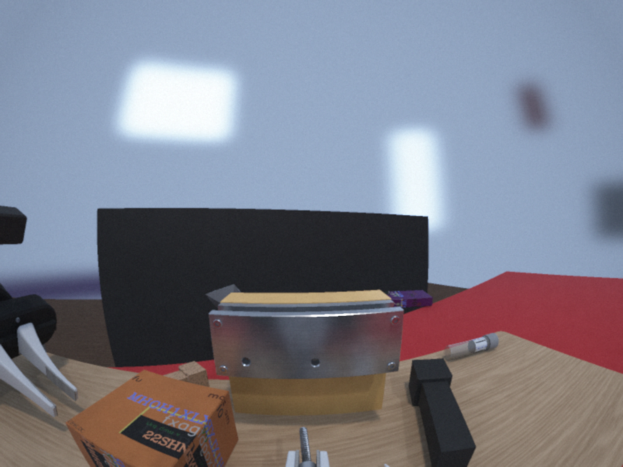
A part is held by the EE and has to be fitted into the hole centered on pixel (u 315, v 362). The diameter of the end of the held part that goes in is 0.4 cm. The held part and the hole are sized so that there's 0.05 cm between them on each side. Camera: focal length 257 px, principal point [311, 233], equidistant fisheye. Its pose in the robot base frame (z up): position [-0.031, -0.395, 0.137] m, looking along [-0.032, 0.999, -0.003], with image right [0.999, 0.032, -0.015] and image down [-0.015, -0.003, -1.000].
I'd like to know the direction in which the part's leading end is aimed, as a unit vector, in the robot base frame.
[-0.13, 0.99, 0.01]

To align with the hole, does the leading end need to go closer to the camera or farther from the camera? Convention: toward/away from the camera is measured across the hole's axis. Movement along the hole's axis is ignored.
Closer

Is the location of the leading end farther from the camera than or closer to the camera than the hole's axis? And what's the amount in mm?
21.4 mm farther

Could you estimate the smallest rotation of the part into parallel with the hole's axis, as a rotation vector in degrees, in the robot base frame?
[0, 0, -4]

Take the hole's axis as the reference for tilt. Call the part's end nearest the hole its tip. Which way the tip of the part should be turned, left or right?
It should be turned to the right.

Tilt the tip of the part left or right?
Right

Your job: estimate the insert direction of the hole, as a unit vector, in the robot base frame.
[-0.06, 1.00, 0.00]

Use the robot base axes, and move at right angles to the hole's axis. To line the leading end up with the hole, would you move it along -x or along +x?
+x
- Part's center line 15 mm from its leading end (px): [305, 450]
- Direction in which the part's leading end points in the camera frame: [-0.09, -0.01, 1.00]
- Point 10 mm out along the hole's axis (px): [316, 371]
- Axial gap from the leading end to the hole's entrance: 34.4 mm
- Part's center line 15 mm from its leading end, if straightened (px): [303, 450]
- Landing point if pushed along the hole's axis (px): [303, 392]
